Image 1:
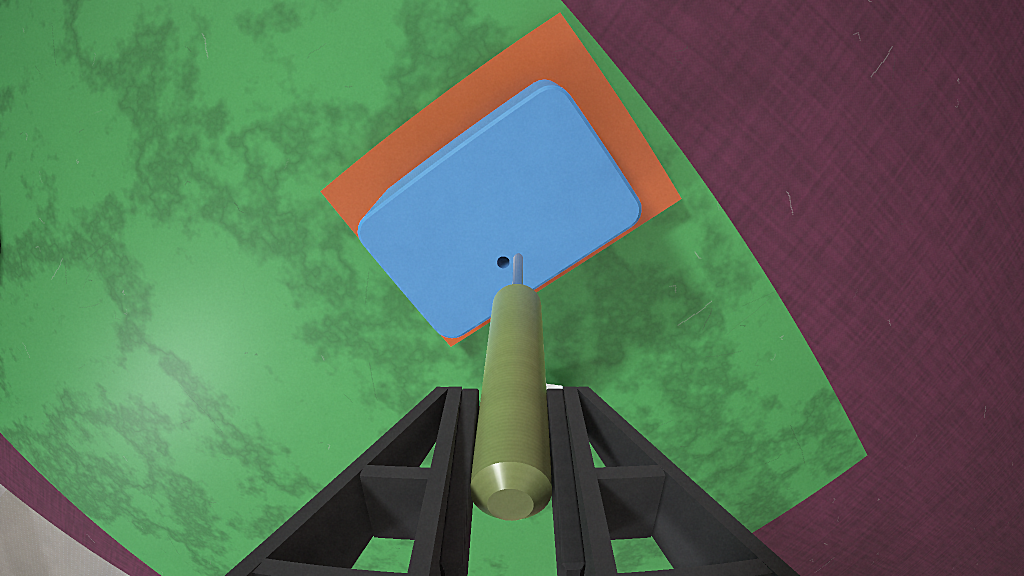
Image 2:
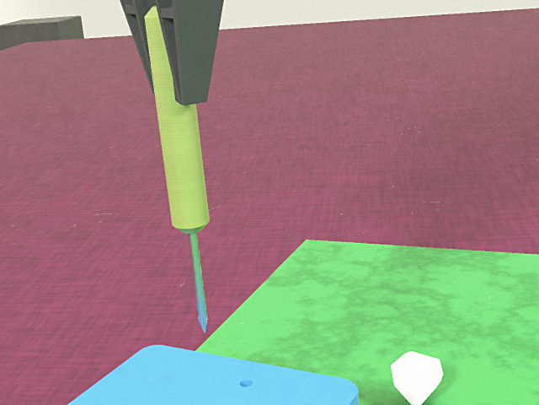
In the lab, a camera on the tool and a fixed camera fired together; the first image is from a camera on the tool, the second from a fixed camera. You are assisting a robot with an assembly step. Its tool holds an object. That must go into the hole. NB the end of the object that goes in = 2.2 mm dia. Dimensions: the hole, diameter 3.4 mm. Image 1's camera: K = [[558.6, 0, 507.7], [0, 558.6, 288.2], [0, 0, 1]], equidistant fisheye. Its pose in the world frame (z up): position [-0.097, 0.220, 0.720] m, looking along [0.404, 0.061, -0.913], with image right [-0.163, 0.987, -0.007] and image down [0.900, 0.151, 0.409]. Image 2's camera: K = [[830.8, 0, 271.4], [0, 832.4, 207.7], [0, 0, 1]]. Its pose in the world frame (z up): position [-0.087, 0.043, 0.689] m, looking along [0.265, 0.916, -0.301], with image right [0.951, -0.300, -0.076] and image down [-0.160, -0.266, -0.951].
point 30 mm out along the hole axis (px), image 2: (235, 273)
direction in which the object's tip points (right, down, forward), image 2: [0.09, 0.94, 0.33]
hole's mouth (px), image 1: (503, 262)
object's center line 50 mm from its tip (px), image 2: (180, 136)
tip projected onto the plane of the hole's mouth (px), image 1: (517, 232)
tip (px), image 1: (518, 253)
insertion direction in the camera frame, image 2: [0.08, 0.95, 0.30]
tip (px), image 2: (204, 331)
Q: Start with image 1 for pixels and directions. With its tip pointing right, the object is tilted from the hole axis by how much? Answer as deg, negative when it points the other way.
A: 1
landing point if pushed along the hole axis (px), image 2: (210, 386)
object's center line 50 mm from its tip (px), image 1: (515, 364)
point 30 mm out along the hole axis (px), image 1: (501, 313)
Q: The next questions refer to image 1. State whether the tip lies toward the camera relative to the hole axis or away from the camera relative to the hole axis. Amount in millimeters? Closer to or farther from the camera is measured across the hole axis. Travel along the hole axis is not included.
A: toward, 8.3 mm
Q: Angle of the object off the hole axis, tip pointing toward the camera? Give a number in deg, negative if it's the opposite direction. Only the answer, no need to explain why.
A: -1
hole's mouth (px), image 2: (246, 383)
